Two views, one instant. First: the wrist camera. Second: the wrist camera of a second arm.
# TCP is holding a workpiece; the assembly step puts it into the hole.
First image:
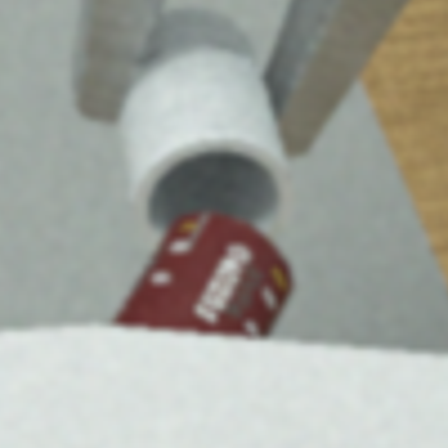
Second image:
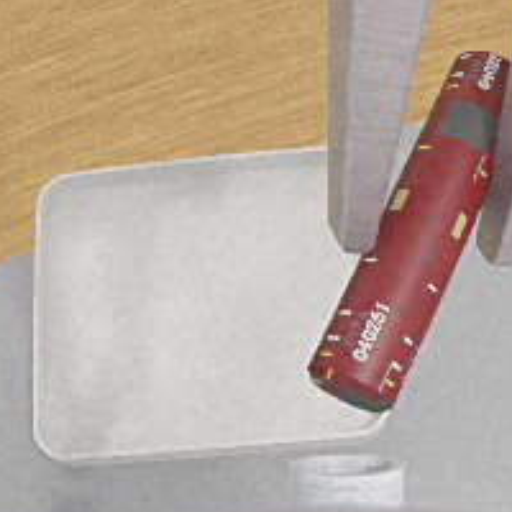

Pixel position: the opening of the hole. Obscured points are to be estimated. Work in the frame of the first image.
(213, 205)

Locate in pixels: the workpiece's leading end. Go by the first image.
(232, 256)

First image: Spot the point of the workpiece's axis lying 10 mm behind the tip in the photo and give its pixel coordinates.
(192, 327)

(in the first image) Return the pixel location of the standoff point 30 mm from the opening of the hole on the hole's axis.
(252, 399)

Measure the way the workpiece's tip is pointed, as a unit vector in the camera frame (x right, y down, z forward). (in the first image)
[0.49, -0.67, 0.55]

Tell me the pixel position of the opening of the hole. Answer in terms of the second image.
(346, 464)

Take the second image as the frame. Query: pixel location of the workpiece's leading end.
(346, 394)

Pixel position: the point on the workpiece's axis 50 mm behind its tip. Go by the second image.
(468, 130)

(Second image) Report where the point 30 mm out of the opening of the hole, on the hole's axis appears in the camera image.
(345, 267)

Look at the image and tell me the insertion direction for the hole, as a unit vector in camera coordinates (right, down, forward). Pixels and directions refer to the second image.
[0.02, 0.99, 0.14]

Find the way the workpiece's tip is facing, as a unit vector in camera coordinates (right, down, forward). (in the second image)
[-0.44, 0.89, -0.15]

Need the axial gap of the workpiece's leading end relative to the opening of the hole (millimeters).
11.0 mm

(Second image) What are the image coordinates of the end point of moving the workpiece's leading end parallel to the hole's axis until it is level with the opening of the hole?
(346, 466)

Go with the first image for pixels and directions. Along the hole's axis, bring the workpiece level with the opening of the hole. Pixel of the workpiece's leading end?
(218, 192)

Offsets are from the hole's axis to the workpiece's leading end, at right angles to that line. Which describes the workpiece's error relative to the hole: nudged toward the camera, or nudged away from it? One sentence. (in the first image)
It's nudged toward the camera.

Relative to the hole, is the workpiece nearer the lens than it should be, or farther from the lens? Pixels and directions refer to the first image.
Nearer

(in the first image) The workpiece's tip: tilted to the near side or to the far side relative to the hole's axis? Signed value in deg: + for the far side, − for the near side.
-6

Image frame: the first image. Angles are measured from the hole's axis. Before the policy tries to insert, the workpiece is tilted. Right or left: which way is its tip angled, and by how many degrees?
Right, 32 degrees

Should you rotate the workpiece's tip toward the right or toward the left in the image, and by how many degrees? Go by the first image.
Toward the left, 32°
